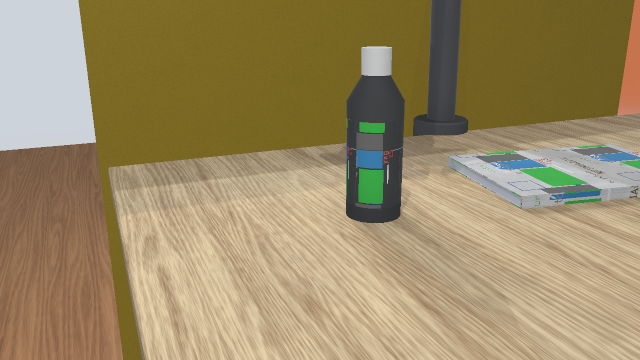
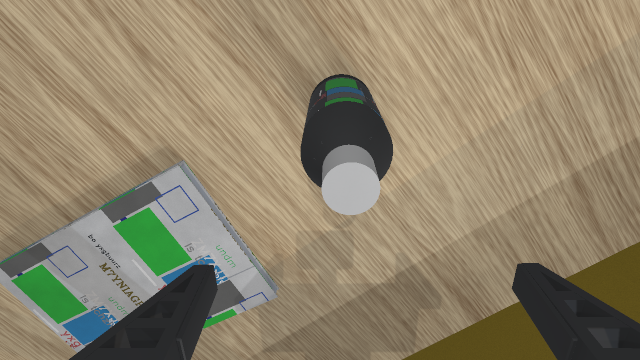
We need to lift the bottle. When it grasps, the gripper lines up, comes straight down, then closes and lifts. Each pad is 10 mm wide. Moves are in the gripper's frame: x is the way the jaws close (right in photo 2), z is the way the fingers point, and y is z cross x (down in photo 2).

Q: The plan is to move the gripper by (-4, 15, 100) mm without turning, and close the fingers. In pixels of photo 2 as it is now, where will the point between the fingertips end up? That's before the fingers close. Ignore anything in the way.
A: (341, 185)

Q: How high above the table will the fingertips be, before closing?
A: 129 mm

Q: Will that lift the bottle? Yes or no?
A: No

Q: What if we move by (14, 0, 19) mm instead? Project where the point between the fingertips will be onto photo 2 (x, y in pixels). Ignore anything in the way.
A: (396, 242)

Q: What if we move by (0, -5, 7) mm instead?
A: (362, 250)

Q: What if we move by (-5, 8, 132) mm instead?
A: (337, 154)

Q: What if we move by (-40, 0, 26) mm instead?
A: (252, 233)

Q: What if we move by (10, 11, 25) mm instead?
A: (382, 258)
